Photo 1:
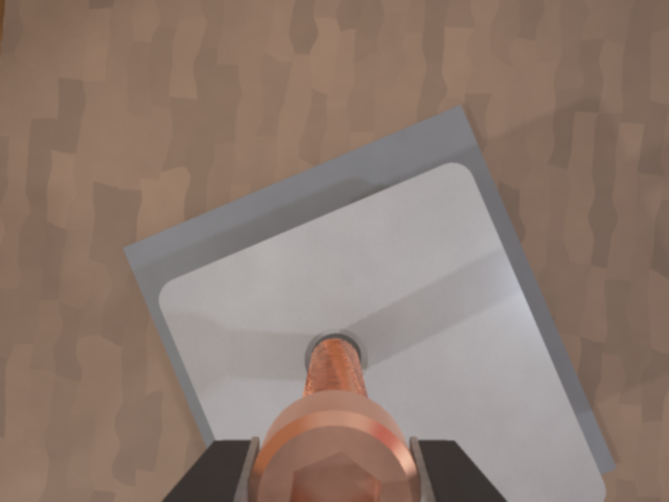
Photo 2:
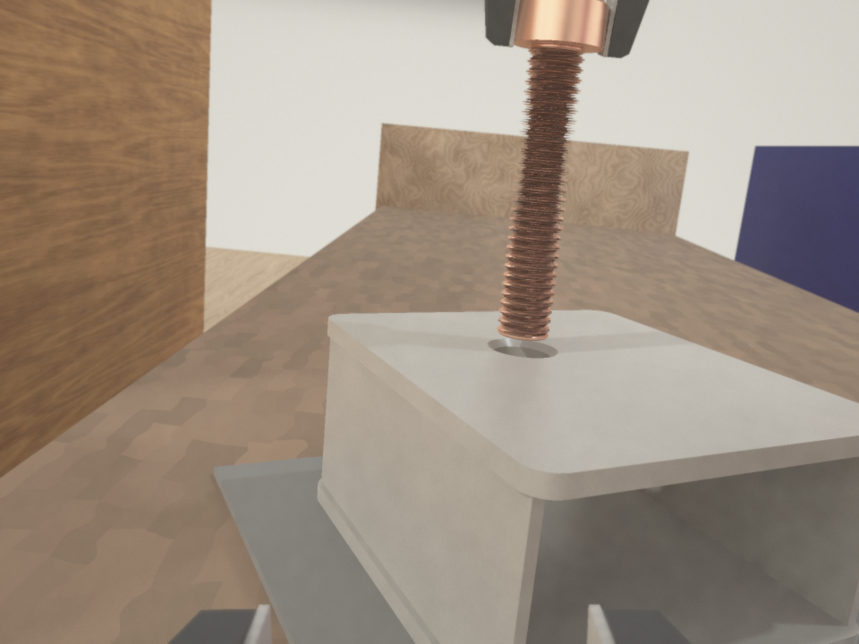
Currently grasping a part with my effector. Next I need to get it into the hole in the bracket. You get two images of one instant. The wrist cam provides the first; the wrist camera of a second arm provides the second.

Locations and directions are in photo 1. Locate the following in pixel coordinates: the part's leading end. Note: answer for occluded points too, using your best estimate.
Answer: [334, 361]
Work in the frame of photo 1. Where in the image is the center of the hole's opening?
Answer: [336, 360]
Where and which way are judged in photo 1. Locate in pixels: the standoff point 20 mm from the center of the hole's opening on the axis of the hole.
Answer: [336, 373]
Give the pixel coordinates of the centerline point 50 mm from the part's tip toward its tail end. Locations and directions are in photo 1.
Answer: [334, 407]
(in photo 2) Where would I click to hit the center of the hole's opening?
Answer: [522, 347]
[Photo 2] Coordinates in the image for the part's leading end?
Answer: [522, 334]
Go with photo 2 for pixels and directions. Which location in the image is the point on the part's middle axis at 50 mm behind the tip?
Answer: [543, 164]
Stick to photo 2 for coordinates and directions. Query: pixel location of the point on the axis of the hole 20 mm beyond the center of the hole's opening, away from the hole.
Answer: [530, 282]
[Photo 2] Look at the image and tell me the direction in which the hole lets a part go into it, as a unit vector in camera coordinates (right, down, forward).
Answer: [-0.09, 0.97, 0.23]
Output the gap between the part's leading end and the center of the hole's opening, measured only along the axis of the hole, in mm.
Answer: 4 mm
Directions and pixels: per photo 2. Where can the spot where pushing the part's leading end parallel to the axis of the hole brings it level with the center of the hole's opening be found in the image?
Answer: [520, 347]
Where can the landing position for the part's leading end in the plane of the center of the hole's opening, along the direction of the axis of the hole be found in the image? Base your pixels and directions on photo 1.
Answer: [334, 359]
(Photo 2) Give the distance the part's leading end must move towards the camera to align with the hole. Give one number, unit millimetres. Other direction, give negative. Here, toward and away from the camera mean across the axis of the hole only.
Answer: 0
